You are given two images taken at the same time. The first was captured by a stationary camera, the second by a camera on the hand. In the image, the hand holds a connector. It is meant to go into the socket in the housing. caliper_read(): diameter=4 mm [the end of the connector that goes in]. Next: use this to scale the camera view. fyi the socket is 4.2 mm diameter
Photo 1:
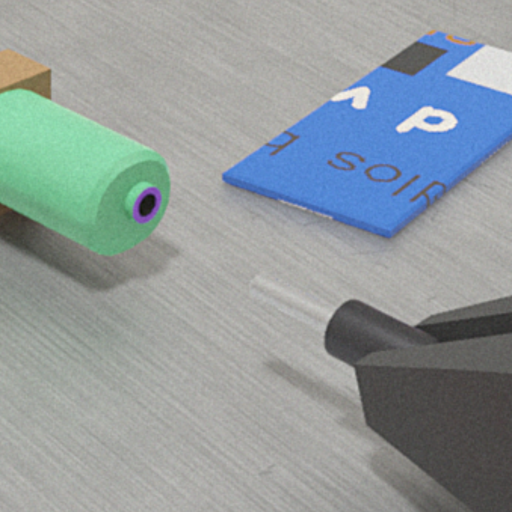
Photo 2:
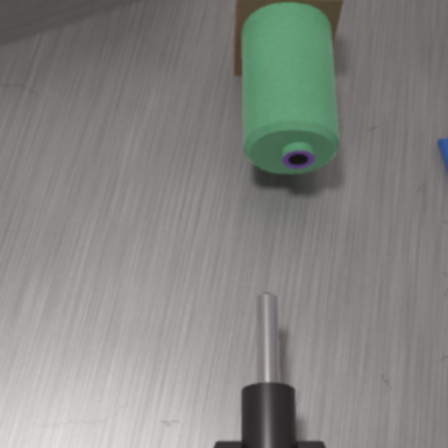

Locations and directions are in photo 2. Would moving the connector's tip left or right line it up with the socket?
right
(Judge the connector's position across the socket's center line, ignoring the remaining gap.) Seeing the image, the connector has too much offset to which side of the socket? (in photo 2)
The left
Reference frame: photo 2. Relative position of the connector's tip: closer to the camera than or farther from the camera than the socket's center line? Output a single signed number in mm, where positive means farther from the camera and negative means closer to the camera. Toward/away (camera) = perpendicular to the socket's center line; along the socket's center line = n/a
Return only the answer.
-2
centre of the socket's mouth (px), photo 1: [147, 205]
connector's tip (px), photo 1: [256, 283]
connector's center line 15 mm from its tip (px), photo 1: [329, 320]
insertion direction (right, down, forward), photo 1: [-0.77, -0.34, 0.54]
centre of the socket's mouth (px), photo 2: [298, 159]
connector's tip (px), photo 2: [266, 295]
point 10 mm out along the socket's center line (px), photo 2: [300, 202]
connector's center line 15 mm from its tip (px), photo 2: [268, 373]
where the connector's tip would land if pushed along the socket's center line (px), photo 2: [263, 154]
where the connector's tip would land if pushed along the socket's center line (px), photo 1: [115, 211]
